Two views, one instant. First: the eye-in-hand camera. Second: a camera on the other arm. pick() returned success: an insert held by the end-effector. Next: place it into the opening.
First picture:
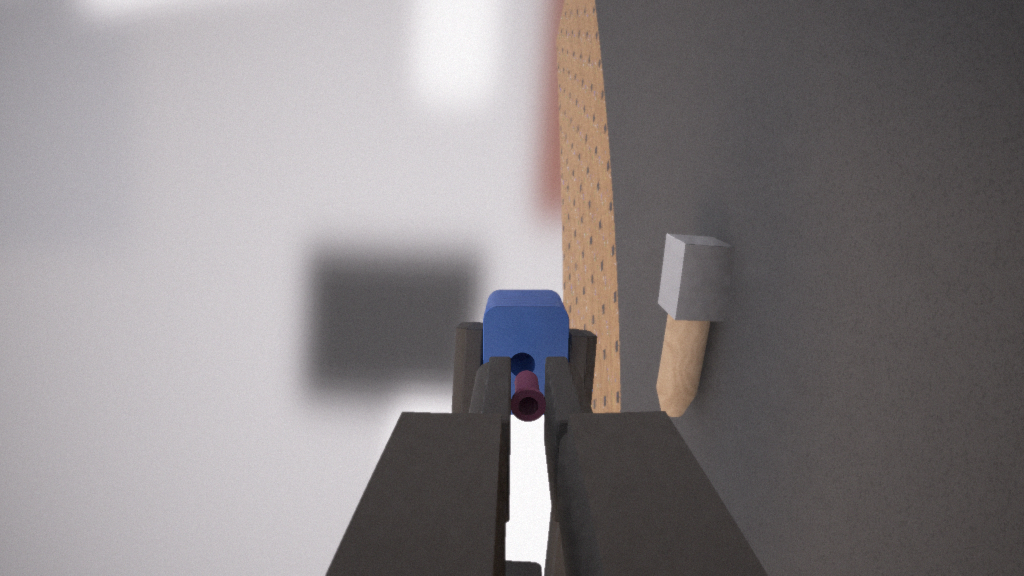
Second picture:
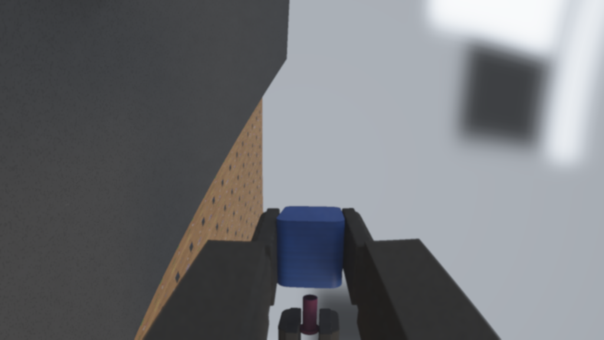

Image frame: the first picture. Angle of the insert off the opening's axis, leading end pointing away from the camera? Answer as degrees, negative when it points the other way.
0
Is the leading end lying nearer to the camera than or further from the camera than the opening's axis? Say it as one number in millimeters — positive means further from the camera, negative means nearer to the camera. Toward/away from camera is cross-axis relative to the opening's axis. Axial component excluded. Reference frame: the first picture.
1.1
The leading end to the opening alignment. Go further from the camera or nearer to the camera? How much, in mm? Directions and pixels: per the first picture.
1.1 mm nearer
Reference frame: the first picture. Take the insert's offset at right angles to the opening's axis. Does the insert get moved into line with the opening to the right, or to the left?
left
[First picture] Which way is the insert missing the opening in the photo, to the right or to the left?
It's missing it to the right.
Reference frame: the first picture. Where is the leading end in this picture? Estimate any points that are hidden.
[526, 381]
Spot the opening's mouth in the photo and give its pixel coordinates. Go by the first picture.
[522, 365]
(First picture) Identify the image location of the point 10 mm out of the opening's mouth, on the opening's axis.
[522, 375]
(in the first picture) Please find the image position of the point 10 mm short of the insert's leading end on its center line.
[527, 393]
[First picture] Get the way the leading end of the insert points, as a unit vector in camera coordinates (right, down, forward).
[0.00, -0.18, 0.98]
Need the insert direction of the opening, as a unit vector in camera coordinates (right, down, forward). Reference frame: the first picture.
[0.00, -0.18, 0.98]
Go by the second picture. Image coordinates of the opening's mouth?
[313, 272]
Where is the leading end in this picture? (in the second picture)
[310, 297]
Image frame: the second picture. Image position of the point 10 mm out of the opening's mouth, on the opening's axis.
[312, 291]
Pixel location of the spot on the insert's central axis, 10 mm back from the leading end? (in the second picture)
[309, 315]
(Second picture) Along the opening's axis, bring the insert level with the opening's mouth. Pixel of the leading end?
[310, 273]
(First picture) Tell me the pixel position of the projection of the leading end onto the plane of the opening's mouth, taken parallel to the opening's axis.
[525, 368]
